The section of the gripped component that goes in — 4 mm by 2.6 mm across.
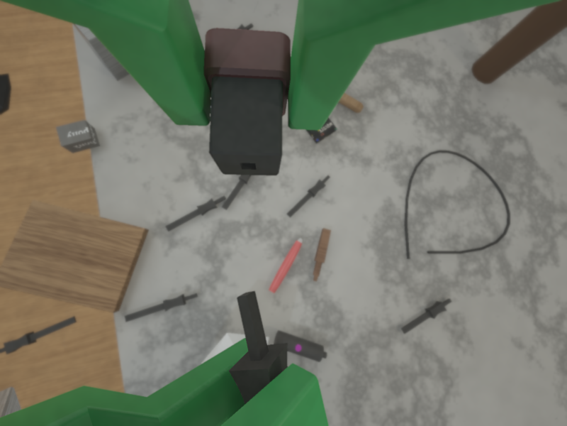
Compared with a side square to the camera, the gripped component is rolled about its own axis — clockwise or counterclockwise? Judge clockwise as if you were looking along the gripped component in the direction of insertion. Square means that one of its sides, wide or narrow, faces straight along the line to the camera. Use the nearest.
Counterclockwise
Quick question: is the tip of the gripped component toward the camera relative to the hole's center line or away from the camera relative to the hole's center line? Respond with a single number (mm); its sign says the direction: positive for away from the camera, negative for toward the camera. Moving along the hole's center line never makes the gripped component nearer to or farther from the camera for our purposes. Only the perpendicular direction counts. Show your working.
Tip at (246, 293), hole at (248, 166)
Gap along the axis ≈ 27.4 mm
Pushed straight in, it lands at (248, 175)
Its miss has a component of 9.5 px away from the camera
Scale that way ≈ 1.22 px/mm
Offset = 9.5 / 1.22 = 7.8 mm
=> 7.8
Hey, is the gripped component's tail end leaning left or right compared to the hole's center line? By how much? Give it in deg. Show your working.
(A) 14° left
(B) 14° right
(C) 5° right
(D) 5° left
Tip at (246, 293)
10 mm back along its center line: (256, 338)
If it were straight, that would be at (245, 340)
The difference has a component of 11.0 px right
At about 4.54 px/mm, that's 11.0 / 4.54 = 2.4 mm
Its tail end leans asin(2.4 / 10) = 14° that way, so its tip points left
=> B
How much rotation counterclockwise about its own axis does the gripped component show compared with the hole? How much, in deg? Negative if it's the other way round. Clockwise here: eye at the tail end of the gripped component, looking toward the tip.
26
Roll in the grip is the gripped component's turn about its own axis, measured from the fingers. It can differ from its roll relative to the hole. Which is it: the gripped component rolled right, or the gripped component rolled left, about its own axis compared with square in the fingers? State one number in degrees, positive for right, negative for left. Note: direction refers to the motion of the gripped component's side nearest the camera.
28
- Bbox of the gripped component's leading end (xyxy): [236, 290, 255, 297]
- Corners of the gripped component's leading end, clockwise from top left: (236, 297), (245, 292), (255, 290), (246, 295)
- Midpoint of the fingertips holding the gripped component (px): (280, 378)
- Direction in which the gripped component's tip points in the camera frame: [-0.24, -0.96, 0.11]
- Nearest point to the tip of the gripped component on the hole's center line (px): (245, 301)
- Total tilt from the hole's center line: 14°
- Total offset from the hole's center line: 7.8 mm
